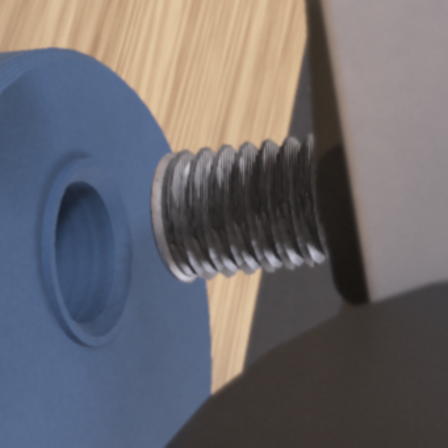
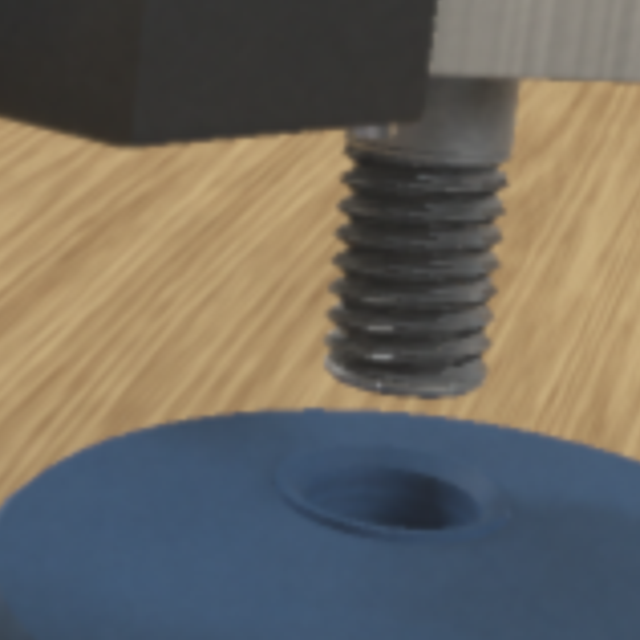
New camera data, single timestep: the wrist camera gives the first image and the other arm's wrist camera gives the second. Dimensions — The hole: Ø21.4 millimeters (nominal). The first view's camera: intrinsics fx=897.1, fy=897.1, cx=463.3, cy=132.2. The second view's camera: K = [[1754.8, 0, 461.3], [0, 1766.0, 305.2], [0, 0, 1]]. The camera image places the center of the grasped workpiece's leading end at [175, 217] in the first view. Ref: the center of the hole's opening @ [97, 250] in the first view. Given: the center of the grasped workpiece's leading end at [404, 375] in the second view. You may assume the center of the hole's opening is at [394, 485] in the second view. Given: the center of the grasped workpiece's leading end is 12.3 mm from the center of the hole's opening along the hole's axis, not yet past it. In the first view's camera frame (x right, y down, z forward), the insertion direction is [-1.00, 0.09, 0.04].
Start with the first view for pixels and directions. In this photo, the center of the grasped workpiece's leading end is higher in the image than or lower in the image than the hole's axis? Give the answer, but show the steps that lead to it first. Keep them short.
Tip at [175, 217], hole at [97, 250]
Gap along the axis ≈ 12.3 mm
Pushed straight in, it lands at [95, 224]
Its miss has a component of 26.3 px toward the top of the picture
Scale that way ≈ 6.7 px/mm
Offset = 26.3 / 6.7 = 3.9 mm
=> Higher

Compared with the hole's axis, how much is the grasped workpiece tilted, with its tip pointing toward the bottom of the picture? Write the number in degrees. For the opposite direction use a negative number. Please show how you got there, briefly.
Tip at [175, 217]
20 mm back along its center line: [306, 200]
If it were straight, that would be at [308, 205]
The difference has a component of 5.2 px toward the top of the picture
At about 6.76 px/mm, that's 5.2 / 6.76 = 0.8 mm
Its tail end leans asin(0.8 / 20) = 2° that way, so its tip points toward the bottom of the picture
=> +2

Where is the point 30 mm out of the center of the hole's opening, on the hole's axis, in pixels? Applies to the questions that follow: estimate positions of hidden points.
[295, 233]

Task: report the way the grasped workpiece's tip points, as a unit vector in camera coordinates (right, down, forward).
[-0.99, 0.13, 0.06]

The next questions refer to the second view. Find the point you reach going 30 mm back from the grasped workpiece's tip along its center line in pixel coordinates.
[430, 121]

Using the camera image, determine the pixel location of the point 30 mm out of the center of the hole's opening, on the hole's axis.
[426, 237]

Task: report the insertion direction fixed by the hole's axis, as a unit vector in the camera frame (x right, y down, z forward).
[-0.13, 0.96, 0.27]

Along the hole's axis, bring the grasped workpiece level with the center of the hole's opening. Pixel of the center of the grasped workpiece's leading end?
[391, 472]
